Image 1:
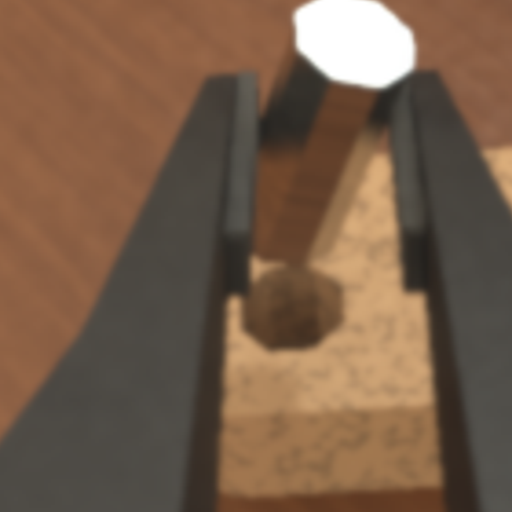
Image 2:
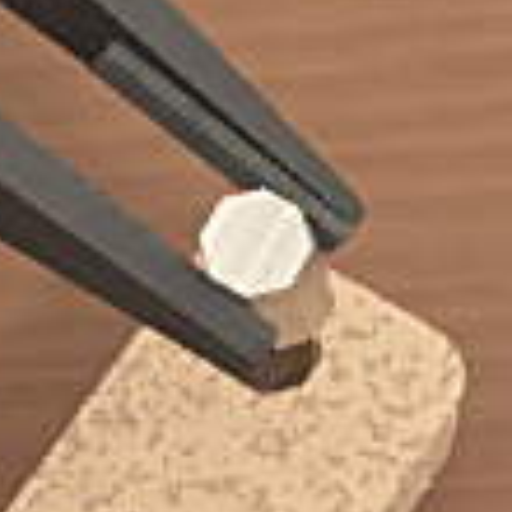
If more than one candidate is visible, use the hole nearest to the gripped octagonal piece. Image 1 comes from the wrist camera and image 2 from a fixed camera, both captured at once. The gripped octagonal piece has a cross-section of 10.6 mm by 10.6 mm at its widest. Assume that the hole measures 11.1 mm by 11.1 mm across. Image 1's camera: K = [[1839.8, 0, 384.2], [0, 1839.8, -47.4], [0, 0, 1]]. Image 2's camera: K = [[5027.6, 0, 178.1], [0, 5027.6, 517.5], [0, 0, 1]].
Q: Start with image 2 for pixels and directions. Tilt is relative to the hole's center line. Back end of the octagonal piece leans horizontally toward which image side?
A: Left
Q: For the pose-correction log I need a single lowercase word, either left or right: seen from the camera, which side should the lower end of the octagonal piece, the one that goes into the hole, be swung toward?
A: left
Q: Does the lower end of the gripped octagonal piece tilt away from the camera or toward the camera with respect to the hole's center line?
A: away
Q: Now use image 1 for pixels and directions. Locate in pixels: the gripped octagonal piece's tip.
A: (282, 224)
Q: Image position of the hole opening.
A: (291, 307)
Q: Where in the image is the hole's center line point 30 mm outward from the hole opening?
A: (267, 104)
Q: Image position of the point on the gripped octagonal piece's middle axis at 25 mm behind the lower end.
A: (351, 48)
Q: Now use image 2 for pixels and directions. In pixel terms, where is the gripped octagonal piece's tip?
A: (283, 297)
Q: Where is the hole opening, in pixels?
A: (269, 347)
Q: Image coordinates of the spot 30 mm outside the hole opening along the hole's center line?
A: (288, 211)
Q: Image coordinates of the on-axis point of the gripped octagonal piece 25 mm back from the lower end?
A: (256, 245)
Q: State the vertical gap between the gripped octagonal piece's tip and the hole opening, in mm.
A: 12.2 mm
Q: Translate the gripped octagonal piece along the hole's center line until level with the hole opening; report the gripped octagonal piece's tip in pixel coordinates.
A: (276, 350)
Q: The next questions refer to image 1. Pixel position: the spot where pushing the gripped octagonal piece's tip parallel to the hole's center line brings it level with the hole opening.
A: (291, 301)
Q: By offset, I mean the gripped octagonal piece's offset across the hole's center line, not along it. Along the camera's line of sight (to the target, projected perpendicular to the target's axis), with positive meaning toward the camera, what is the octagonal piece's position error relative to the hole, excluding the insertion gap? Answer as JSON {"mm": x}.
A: {"mm": -0.8}
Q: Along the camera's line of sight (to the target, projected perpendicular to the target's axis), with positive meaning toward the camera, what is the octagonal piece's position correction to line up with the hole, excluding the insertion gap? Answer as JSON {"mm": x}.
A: {"mm": 0.8}
